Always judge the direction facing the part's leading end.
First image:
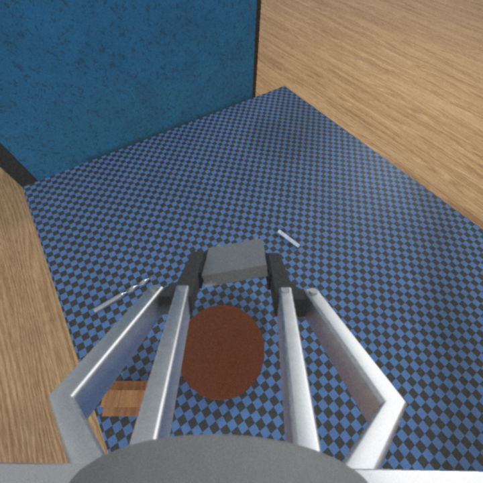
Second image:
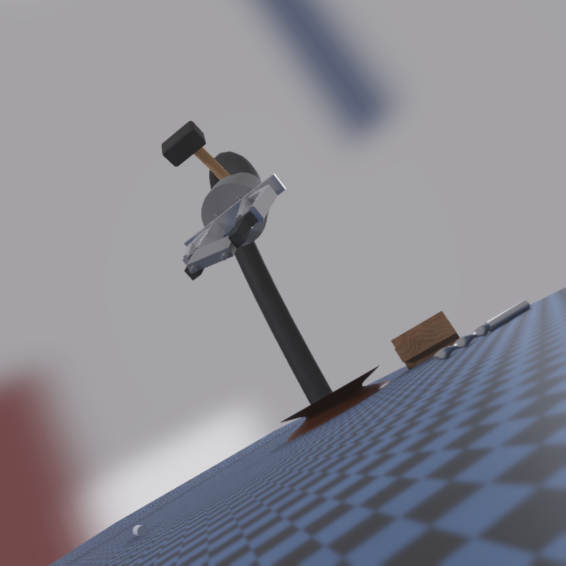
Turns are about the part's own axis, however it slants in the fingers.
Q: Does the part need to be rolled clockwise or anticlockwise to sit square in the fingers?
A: Anticlockwise
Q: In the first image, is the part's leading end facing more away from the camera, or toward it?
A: Away
